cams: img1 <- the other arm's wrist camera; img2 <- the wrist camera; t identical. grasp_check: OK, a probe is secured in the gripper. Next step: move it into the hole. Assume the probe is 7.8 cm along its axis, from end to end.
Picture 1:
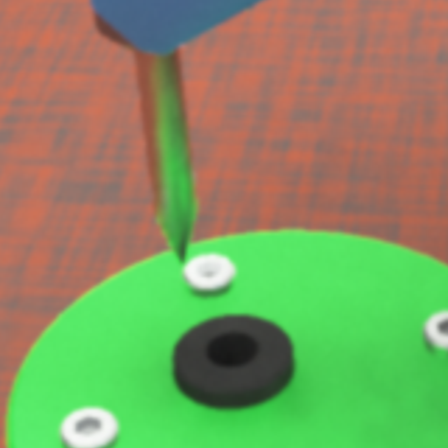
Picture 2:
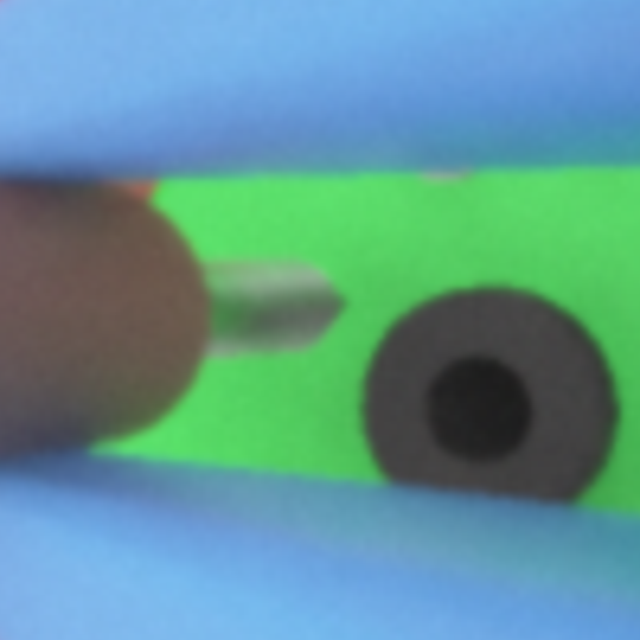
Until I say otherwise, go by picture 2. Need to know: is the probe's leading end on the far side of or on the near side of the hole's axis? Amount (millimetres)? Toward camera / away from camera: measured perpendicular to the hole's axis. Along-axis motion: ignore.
Far side, 3.7 mm
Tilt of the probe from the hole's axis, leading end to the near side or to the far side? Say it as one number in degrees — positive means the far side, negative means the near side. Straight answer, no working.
0
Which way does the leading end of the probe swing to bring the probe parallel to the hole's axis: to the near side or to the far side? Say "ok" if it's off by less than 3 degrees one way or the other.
ok
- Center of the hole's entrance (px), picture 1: (232, 349)
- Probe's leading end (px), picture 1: (182, 263)
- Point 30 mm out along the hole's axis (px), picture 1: (208, 94)
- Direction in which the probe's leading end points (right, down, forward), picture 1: [0.08, 0.88, 0.48]
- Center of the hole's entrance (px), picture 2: (478, 409)
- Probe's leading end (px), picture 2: (341, 303)
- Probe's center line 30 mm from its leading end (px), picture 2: (74, 315)
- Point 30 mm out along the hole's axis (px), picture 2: (247, 441)
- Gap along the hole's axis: 7.1 mm
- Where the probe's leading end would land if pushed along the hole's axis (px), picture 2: (391, 300)
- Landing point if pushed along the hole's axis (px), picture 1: (188, 319)
